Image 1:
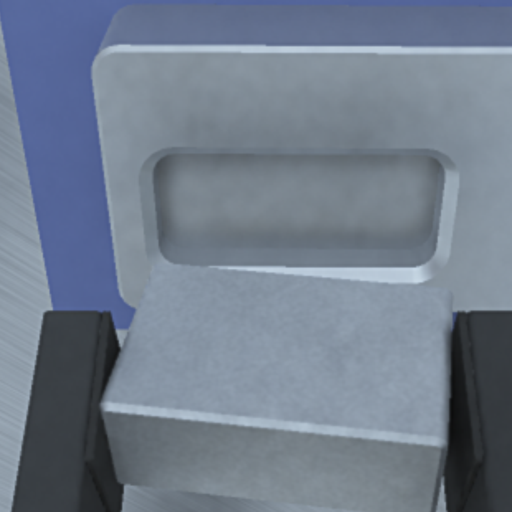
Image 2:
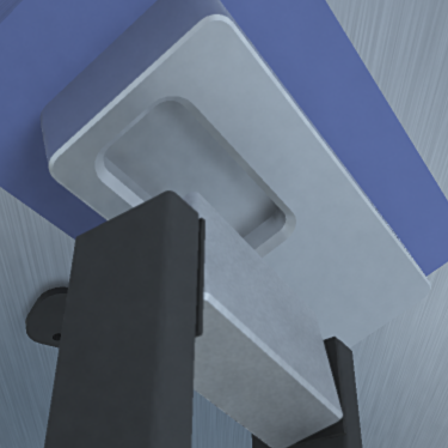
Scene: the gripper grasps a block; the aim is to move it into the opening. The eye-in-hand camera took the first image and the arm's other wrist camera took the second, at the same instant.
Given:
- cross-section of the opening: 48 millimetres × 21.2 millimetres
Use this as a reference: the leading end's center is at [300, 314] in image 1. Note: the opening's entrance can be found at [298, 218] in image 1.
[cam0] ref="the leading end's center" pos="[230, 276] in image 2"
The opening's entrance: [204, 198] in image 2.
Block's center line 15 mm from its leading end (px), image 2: [238, 328]
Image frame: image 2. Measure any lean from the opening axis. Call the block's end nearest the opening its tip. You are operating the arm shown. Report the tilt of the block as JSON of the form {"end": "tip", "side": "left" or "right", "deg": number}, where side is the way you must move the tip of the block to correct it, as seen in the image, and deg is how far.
{"end": "tip", "side": "left", "deg": 9}
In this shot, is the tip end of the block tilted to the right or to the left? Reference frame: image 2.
It's tilted to the right.
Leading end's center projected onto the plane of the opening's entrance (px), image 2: [199, 202]
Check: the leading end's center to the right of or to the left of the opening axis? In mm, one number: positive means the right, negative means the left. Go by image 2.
-1
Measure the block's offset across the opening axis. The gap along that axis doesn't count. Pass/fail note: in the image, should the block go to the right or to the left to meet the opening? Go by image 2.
To the right
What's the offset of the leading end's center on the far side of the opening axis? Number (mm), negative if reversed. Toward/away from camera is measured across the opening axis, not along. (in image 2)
1
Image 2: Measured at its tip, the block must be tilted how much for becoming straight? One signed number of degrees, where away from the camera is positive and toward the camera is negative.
-6°
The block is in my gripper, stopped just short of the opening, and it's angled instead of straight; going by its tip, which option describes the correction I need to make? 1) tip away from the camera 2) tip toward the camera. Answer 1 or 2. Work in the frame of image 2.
2
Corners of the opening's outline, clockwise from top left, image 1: [148, 158], [449, 160], [435, 274], [159, 272]
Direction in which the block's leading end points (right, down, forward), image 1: [0.15, -0.71, 0.69]
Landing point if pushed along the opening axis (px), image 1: [298, 226]
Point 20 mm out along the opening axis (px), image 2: [228, 254]
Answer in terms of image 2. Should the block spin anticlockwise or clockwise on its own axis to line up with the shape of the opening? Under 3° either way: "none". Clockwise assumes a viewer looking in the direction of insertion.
none
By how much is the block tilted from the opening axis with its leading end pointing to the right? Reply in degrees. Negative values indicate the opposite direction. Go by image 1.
9
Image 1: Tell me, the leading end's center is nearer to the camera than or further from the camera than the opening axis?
Further
